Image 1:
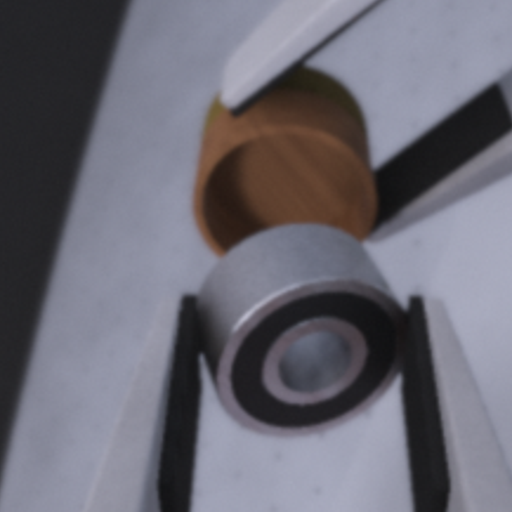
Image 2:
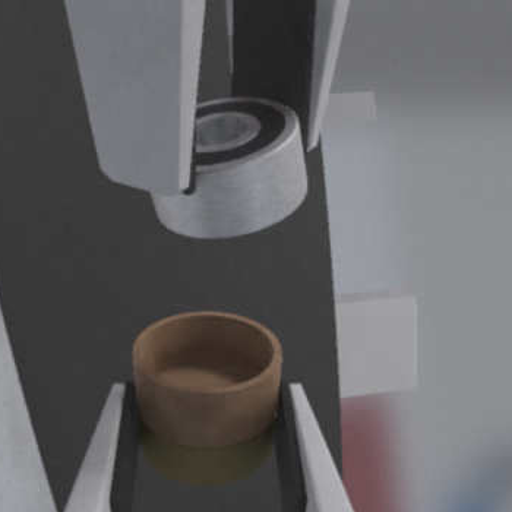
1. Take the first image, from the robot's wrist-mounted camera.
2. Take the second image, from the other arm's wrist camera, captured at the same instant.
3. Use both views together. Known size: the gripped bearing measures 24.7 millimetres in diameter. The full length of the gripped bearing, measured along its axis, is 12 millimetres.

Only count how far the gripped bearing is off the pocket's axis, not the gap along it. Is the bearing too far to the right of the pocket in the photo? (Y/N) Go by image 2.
Y
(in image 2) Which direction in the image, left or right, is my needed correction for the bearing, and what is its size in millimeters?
Left, 3.7 mm
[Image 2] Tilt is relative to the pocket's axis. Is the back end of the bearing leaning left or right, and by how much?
Left, 12°
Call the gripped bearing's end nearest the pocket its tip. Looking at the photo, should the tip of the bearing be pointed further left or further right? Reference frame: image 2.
It should be pointed further left.
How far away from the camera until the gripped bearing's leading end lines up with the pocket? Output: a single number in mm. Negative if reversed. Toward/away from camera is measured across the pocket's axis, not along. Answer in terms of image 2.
+4.0
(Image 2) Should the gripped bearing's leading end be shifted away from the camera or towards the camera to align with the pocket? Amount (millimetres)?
Away, 4.0 mm
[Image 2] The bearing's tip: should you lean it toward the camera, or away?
toward
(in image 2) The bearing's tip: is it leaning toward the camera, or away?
away
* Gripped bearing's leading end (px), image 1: [287, 305]
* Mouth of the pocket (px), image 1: [284, 206]
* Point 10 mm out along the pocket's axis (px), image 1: [283, 241]
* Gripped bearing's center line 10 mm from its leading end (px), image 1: [311, 355]
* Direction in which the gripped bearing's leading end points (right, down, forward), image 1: [-0.30, -0.66, 0.69]
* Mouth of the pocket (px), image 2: [207, 348]
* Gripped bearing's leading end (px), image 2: [230, 192]
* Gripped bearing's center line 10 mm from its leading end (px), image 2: [218, 139]
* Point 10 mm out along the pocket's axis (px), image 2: [207, 302]
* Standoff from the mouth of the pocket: 32.9 mm
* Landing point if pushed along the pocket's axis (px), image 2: [226, 360]
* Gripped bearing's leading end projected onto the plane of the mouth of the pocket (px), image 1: [288, 176]
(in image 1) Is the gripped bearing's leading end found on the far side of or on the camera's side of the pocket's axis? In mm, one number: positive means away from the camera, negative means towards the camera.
-5.4
